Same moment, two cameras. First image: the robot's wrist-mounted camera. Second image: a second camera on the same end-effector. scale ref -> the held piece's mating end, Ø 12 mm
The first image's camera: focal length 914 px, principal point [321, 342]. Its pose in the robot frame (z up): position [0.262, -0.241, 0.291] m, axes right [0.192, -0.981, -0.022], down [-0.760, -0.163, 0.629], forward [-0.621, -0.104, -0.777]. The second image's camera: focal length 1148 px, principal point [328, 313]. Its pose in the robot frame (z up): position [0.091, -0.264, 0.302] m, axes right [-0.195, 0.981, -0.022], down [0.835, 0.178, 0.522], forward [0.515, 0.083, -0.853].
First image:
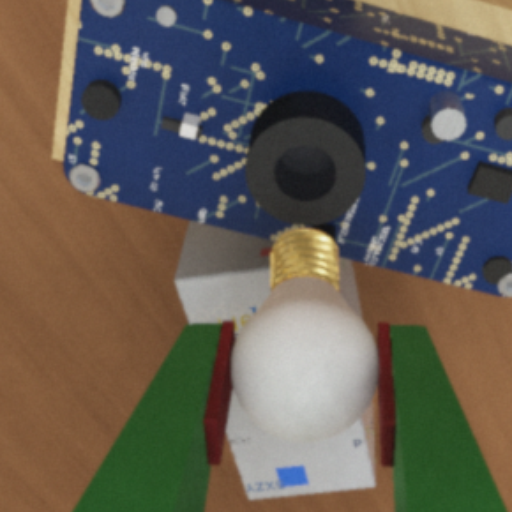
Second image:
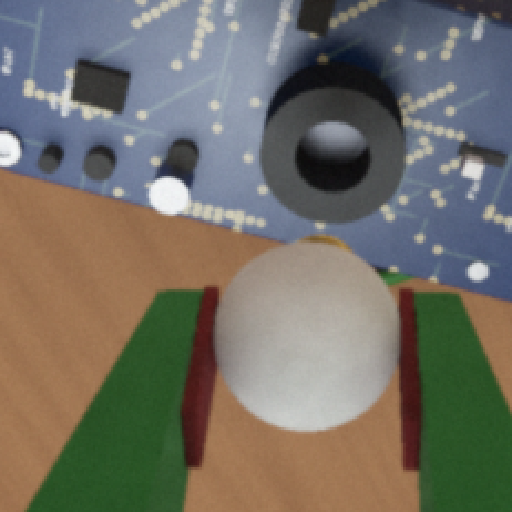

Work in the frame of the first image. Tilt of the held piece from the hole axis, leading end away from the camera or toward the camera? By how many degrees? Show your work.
Leading end at [304, 251]
30 mm back along its center line: [305, 386]
If it were straight, that would be at [297, 360]
The difference has a component of 28.5 px away from the camera
At about 4.91 px/mm, that's 28.5 / 4.91 = 5.8 mm
Its rear end leans asin(5.8 / 30) = 11° that way, so its leading end points toward the camera
=> toward, 11°
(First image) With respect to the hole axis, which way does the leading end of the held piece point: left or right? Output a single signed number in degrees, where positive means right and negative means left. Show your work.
Leading end at [304, 251]
30 mm back along its center line: [305, 386]
If it were straight, that would be at [297, 360]
The difference has a component of 9.6 px right
At about 6.5 px/mm, that's 9.6 / 6.5 = 1.5 mm
Its rear end leans asin(1.5 / 30) = 3° that way, so its leading end points left
=> -3
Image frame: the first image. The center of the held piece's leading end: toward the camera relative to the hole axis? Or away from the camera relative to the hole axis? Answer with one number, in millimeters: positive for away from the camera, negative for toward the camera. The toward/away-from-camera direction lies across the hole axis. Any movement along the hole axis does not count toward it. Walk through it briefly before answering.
The first image: leading end at [304, 251], hole at [305, 173]
The second image: leading end at [320, 271], hole at [332, 158]
Let g be the gap along the axis, d the offset away from the first image's camera, and s the offset to the right in the first image
s ≈ 0.9 mm
In the first image it looks 13.4 mm out along the axis: 0.48 g + 0.88 d = 13.4
In the second image it looks 16.5 mm out along the axis: 0.4 g - 0.91 d - 0.03 s = 16.5
Solving: g = 33.9 mm, d = -3.3 mm
=> -3.3
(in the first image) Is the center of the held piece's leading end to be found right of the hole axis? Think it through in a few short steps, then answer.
Leading end at [304, 251], hole at [305, 173]
Gap along the axis ≈ 33.8 mm
Pushed straight in, it lands at [310, 160]
Its miss has a component of 4.5 px right
Scale that way ≈ 4.84 px/mm
Offset = 4.5 / 4.84 = 0.9 mm
=> yes
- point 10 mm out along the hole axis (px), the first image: [303, 198]
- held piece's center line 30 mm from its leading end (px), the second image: [305, 347]
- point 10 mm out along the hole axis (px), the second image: [331, 183]
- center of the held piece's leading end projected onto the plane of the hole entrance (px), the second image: [326, 174]
